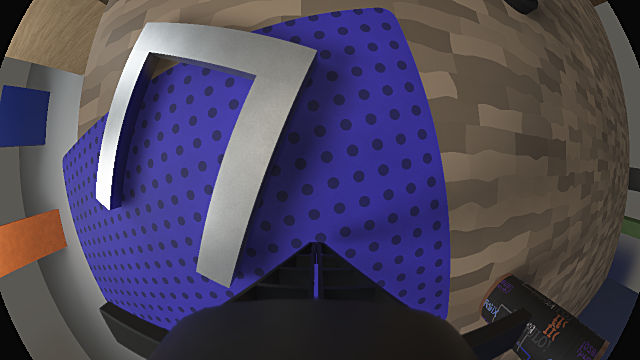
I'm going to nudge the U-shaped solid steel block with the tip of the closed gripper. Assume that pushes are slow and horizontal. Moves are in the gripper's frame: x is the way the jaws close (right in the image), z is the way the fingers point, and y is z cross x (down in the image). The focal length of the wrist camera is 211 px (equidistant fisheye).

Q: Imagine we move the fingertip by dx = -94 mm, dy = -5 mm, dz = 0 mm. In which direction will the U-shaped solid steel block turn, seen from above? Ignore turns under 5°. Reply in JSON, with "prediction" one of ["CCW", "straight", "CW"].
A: {"prediction": "CW"}
